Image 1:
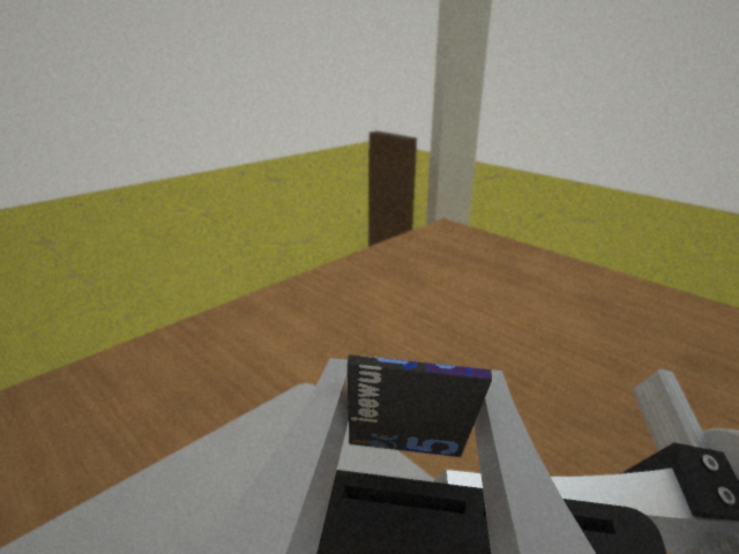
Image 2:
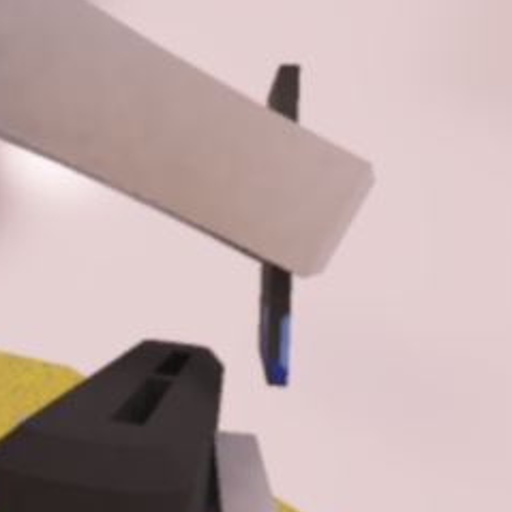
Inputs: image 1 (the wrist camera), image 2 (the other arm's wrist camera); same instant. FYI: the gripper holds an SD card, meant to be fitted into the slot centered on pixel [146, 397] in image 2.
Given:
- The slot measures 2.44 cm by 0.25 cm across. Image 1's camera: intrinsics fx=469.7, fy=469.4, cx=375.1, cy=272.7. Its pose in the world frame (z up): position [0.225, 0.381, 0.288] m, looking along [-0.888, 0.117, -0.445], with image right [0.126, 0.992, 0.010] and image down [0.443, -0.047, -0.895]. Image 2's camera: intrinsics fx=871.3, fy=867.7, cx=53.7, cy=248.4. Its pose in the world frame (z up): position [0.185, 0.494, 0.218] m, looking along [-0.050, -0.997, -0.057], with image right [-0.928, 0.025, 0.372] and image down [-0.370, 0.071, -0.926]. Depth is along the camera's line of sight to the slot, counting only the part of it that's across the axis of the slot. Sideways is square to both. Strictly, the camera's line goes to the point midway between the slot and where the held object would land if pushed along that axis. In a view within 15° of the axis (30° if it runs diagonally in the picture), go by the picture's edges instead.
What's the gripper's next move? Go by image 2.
Swing the SD card's back end 4° to the right and 3° further from the camera, pivoting on its leading end. Move the SD card 11.4 mm to the left and 28.5 mm nearer to the camera. Then push it straight in.
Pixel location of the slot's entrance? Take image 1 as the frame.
(547, 518)
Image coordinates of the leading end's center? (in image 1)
(404, 446)
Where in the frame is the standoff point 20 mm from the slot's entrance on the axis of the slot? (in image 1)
(575, 471)
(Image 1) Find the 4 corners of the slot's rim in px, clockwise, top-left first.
(483, 503), (612, 520), (615, 534), (483, 516)
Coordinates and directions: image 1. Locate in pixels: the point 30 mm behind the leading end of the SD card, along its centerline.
(418, 373)
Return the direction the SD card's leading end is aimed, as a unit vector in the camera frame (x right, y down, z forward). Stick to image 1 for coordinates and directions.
[-0.03, 0.68, 0.73]
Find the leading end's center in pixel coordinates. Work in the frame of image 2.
(271, 366)
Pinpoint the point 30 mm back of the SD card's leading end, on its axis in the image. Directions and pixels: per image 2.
(281, 100)
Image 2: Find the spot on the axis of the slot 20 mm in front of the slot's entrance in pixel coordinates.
(172, 160)
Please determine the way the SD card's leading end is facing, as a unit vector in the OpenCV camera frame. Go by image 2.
[-0.03, 1.00, 0.05]
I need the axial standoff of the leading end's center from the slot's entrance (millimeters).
0.9 mm
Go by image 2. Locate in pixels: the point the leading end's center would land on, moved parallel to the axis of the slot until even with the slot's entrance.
(270, 374)
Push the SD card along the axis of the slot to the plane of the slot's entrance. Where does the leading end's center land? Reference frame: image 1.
(404, 448)
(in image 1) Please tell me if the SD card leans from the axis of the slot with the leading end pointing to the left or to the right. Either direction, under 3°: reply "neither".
Left
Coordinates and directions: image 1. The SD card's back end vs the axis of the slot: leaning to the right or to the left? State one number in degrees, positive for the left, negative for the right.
-4
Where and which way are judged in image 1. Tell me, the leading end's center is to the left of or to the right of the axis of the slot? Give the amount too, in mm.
Left, 30.5 mm
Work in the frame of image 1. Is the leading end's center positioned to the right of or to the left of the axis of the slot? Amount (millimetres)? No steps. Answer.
Left, 30.5 mm
